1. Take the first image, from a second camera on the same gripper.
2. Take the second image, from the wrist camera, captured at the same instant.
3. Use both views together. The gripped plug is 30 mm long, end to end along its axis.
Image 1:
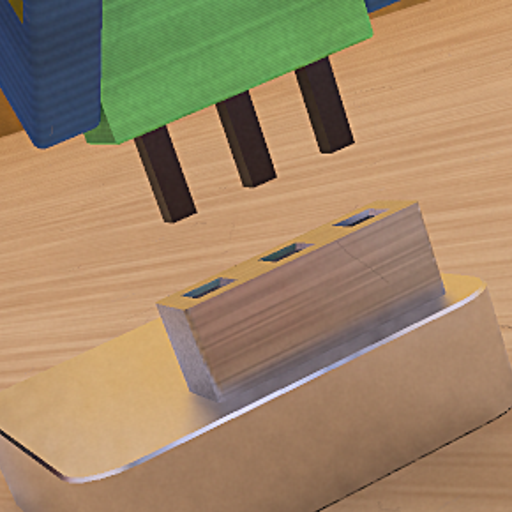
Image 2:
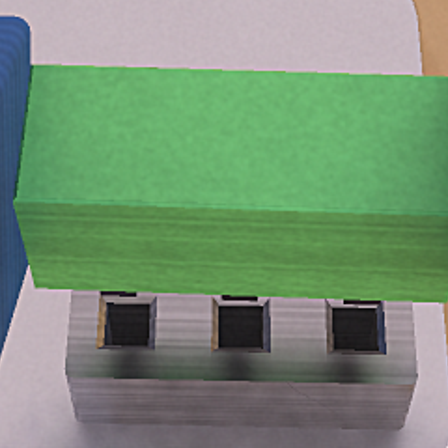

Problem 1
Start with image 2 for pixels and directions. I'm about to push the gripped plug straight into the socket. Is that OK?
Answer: Yes. It's lined up and straight, so push it straight in.
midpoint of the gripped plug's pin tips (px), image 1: (260, 182)
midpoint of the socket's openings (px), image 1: (285, 252)
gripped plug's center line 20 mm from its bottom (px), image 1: (209, 31)
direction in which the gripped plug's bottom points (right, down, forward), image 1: [0.34, 0.87, 0.37]
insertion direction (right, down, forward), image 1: [0.35, 0.87, 0.34]
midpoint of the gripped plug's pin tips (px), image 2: (240, 283)
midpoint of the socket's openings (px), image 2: (240, 323)
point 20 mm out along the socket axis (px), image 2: (243, 237)
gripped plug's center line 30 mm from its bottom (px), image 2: (243, 137)
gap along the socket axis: 9.9 mm
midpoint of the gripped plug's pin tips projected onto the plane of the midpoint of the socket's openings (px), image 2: (239, 323)
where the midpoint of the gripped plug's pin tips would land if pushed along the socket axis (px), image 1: (284, 252)
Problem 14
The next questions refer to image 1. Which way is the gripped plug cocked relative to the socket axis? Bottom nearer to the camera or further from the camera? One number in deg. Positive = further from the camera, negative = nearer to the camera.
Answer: 1
